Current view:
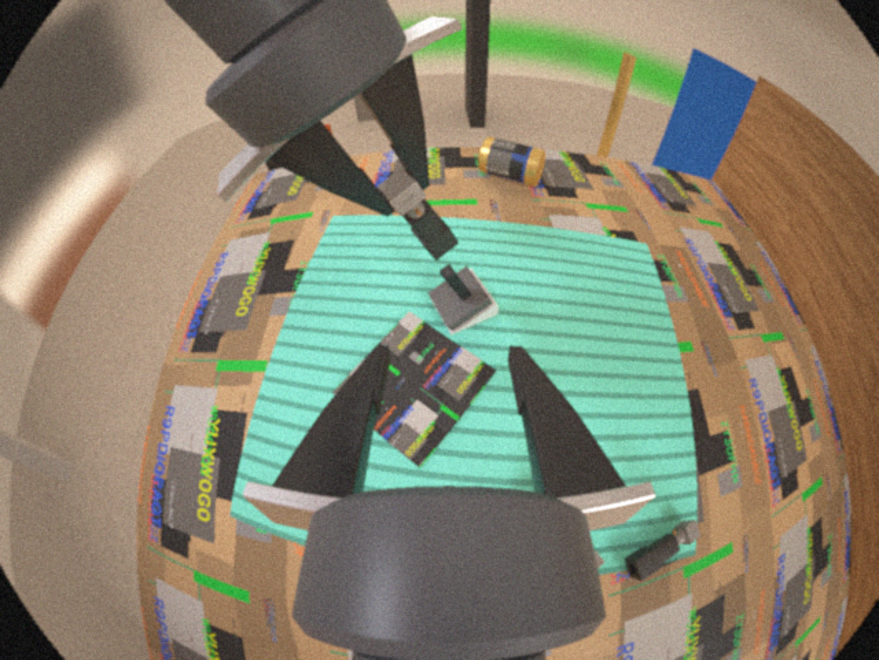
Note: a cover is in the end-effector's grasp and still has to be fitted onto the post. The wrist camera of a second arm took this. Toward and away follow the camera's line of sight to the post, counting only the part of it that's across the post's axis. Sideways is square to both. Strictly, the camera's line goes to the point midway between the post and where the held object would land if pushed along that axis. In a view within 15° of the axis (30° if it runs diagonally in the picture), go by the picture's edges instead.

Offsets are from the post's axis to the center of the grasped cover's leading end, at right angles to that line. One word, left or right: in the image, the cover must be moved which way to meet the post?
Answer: left

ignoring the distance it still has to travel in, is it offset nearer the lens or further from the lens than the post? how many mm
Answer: further from the lens, 2.4 mm

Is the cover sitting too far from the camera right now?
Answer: Yes

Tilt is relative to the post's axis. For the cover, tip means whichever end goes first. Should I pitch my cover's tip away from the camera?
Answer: No.

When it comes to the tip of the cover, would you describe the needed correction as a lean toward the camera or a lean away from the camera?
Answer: Toward
